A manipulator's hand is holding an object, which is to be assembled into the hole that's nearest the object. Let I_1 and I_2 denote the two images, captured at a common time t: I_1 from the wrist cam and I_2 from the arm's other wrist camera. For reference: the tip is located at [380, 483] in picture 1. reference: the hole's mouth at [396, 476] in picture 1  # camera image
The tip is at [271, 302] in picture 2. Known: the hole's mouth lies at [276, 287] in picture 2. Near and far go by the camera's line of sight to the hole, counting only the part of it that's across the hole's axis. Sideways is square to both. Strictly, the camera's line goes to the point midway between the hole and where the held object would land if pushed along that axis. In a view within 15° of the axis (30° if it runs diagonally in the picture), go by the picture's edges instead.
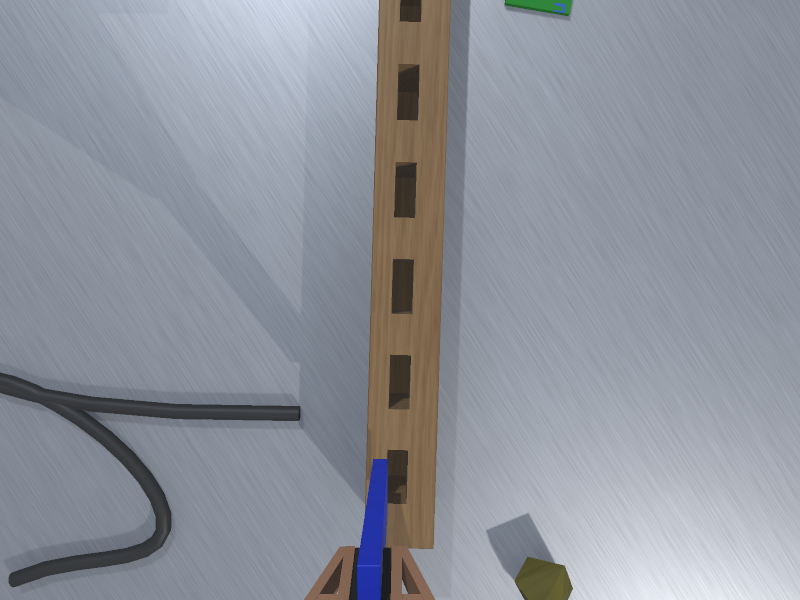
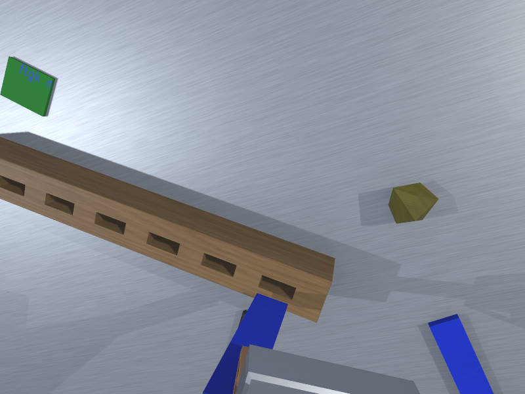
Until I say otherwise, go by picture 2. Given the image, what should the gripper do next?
Shift the object 5.1 mm toward the viewer. Then guide it straight in.
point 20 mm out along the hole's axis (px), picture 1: [396, 499]
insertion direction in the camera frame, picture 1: [0.00, -0.03, 1.00]
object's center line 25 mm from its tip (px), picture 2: [258, 330]
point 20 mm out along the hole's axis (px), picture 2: [268, 306]
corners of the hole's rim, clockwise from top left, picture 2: [261, 274], [296, 287], [292, 300], [258, 286]
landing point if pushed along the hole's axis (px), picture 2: [273, 296]
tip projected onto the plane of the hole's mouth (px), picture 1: [381, 476]
